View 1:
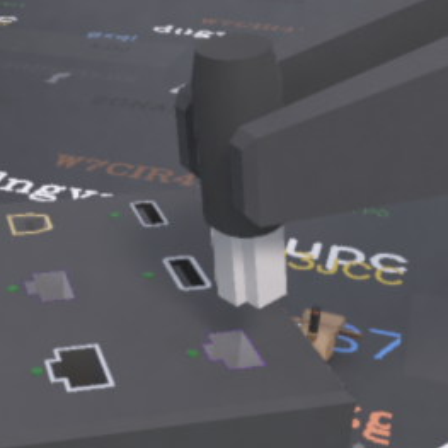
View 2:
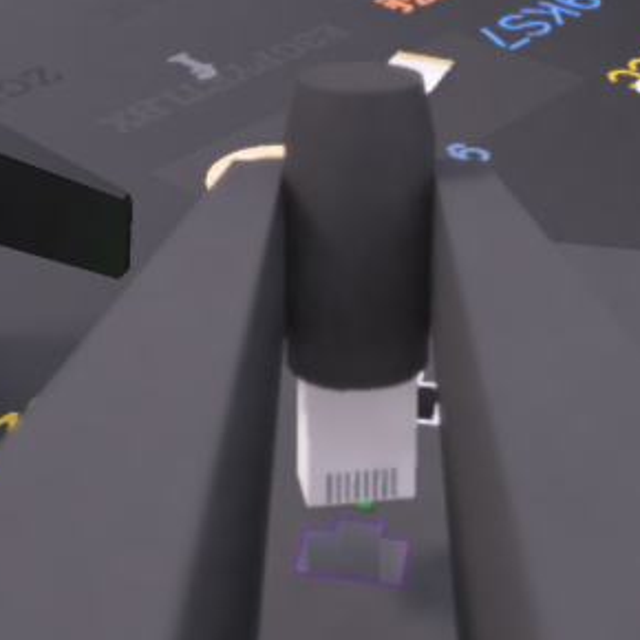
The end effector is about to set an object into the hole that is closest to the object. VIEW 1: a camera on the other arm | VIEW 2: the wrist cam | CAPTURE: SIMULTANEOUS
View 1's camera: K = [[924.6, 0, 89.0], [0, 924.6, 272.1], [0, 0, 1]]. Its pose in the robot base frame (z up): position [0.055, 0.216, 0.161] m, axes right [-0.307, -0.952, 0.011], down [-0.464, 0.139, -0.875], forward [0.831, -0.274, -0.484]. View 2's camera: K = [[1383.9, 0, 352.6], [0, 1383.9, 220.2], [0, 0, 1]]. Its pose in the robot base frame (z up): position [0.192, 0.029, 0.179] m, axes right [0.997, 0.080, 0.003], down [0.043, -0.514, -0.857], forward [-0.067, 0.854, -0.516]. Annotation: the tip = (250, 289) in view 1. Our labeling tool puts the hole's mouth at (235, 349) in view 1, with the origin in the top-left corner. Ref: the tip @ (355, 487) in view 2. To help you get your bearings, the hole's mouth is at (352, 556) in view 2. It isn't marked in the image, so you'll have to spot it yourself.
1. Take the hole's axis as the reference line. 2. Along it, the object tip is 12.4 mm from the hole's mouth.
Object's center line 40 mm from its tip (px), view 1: (235, 82)
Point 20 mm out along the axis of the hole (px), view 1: (245, 255)
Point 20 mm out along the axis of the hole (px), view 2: (352, 419)
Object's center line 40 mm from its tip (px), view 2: (359, 135)
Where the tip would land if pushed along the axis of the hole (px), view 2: (355, 569)
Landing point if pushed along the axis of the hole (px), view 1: (244, 346)
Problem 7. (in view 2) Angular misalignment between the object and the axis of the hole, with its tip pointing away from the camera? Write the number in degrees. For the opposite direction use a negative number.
-10
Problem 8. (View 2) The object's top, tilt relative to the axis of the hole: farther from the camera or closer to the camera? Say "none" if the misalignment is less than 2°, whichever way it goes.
Farther
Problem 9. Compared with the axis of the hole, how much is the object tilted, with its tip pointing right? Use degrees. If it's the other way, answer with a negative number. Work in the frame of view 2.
0
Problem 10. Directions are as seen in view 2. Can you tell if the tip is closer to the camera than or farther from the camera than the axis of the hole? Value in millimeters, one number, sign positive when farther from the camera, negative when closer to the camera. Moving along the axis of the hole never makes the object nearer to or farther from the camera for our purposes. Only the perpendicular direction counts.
-2.1
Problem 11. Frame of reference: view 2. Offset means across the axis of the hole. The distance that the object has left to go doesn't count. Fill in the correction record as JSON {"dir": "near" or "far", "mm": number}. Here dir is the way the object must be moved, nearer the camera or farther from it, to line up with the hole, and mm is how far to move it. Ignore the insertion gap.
{"dir": "far", "mm": 2.1}
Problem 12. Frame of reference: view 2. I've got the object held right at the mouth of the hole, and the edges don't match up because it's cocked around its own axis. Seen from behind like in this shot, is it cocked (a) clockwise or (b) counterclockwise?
b
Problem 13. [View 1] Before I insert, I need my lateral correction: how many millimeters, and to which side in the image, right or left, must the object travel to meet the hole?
1.6 mm, left
